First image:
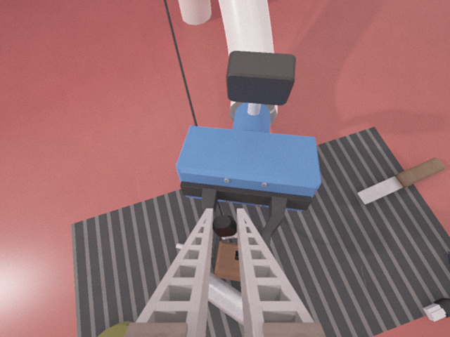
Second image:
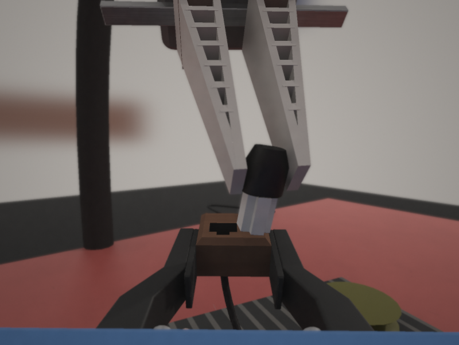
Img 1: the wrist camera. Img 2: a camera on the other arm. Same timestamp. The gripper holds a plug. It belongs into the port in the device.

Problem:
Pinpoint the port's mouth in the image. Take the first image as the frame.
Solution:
(242, 256)

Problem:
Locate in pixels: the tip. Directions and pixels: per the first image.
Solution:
(230, 234)

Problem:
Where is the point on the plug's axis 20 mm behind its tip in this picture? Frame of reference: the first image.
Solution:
(225, 227)

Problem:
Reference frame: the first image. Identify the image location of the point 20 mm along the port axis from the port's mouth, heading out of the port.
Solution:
(244, 248)

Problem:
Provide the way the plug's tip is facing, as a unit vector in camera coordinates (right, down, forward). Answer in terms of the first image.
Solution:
[0.19, 0.51, 0.84]

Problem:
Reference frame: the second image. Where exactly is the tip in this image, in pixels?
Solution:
(252, 228)

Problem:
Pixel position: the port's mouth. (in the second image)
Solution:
(223, 227)

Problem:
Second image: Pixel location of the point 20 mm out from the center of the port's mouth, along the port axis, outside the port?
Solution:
(223, 185)

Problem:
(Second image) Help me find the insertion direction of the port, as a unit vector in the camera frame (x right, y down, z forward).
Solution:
[-0.01, 0.93, 0.37]

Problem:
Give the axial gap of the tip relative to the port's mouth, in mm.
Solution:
7.9

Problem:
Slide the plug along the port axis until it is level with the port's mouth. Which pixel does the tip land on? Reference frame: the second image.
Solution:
(252, 245)

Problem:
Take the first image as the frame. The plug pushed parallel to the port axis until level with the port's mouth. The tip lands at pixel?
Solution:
(230, 237)

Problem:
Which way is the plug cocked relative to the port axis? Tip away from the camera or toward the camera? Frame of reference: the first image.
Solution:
Away

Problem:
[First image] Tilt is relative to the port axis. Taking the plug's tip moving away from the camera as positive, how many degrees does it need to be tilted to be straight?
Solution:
-7°

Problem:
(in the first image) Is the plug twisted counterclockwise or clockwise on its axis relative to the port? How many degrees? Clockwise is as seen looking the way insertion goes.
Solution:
12° counterclockwise

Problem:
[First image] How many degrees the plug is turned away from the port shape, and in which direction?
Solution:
12° counterclockwise

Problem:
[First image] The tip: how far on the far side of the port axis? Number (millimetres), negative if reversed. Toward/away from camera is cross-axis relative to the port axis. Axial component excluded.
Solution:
13.2

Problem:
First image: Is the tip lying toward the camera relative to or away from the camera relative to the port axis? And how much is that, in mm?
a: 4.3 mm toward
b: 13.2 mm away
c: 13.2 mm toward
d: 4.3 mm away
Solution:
b

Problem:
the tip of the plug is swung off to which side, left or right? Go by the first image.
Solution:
right

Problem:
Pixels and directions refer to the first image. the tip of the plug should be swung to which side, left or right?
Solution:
left

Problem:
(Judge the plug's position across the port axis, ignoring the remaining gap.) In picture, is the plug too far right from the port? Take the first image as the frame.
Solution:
No
